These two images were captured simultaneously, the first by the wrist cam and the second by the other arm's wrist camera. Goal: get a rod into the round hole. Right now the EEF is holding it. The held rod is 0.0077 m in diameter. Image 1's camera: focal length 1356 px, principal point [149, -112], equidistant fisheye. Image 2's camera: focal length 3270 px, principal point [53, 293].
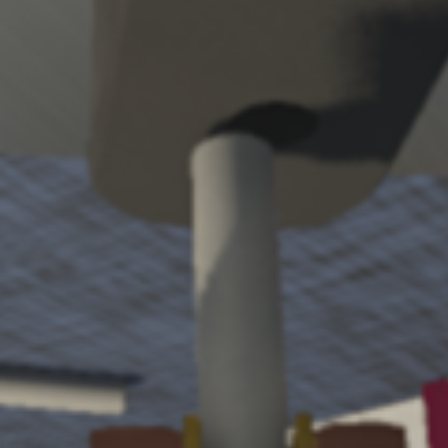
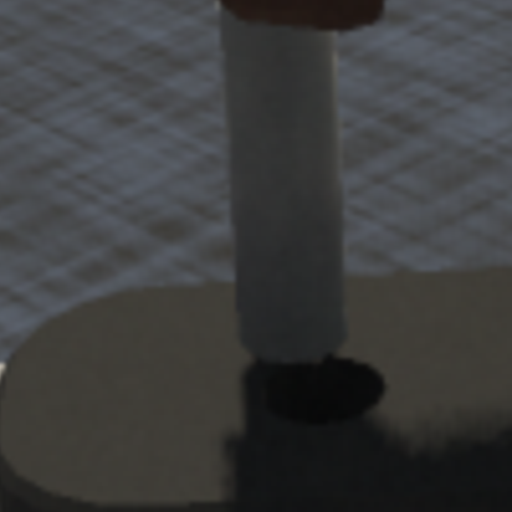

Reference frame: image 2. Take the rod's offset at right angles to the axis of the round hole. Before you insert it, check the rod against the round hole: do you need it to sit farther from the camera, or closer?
Closer

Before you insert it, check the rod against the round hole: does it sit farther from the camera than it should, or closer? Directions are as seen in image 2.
Farther
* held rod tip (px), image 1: [232, 144]

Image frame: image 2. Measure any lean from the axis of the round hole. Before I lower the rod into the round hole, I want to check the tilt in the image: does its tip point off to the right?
No

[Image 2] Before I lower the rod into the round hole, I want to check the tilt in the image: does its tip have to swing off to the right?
Yes
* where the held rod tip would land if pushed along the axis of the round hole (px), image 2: [294, 364]
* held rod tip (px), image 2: [293, 350]

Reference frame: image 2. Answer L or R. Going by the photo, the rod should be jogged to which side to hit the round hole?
R
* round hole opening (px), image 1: [273, 125]
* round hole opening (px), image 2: [323, 390]
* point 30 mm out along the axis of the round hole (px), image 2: [289, 2]
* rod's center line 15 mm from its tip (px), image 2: [284, 163]
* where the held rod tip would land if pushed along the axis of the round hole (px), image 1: [232, 134]
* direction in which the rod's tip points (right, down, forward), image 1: [0.00, -0.73, 0.68]
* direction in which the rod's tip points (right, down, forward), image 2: [0.08, 0.86, 0.50]
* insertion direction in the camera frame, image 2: [0.11, 0.86, 0.50]
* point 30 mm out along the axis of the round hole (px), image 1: [289, 423]

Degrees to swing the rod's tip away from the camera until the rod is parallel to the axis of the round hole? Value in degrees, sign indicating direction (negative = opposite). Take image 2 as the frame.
0
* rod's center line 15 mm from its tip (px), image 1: [238, 284]
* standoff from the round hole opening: 1 mm

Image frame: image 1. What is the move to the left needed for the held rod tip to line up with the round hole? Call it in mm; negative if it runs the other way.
-4

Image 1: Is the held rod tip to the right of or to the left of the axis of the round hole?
left

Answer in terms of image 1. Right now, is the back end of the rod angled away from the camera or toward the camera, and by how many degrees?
Toward the camera, 2 degrees
